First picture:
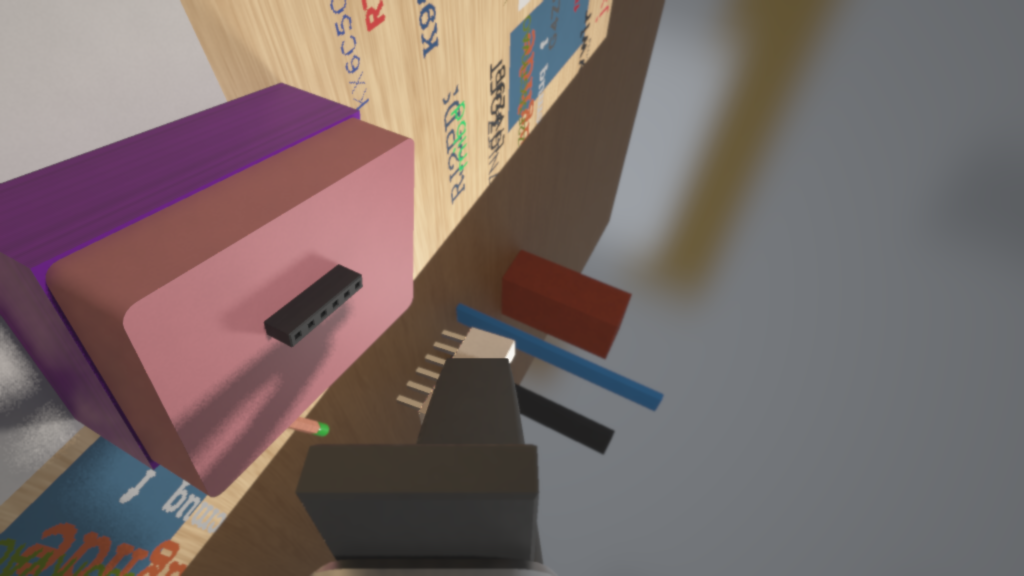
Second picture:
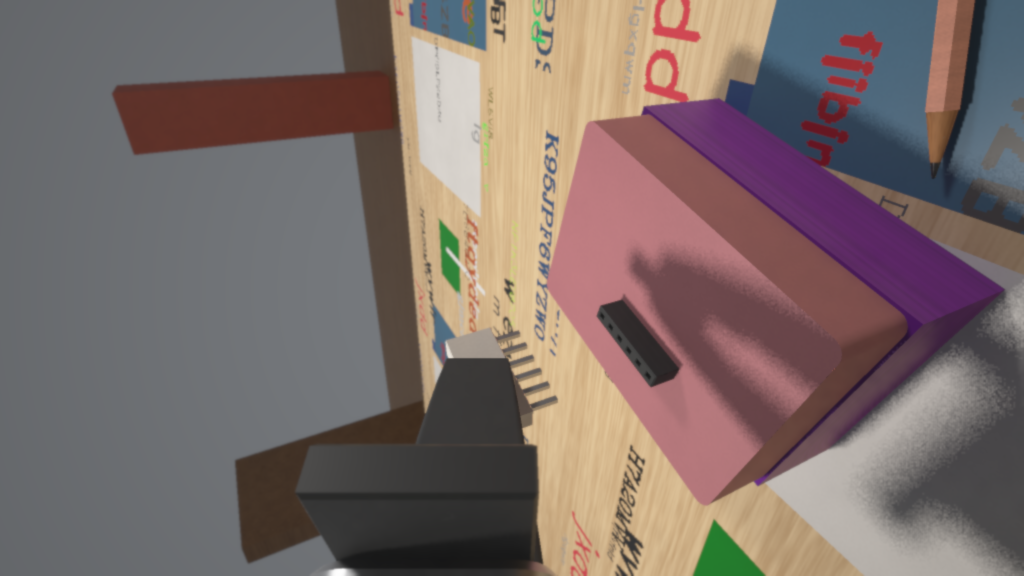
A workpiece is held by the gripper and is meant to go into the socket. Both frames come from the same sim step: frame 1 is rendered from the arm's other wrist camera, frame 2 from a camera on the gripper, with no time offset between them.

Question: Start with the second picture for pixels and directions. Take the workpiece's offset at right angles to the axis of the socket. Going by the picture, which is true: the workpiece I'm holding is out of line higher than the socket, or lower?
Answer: higher
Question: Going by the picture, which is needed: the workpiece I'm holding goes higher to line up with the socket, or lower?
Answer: lower
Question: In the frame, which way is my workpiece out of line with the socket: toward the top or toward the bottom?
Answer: top
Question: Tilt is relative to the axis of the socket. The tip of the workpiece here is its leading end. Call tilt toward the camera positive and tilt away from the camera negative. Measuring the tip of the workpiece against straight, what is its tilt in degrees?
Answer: +7°
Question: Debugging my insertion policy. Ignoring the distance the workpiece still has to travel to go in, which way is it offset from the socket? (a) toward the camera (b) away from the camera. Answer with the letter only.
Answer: a
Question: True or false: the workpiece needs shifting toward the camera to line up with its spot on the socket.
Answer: False
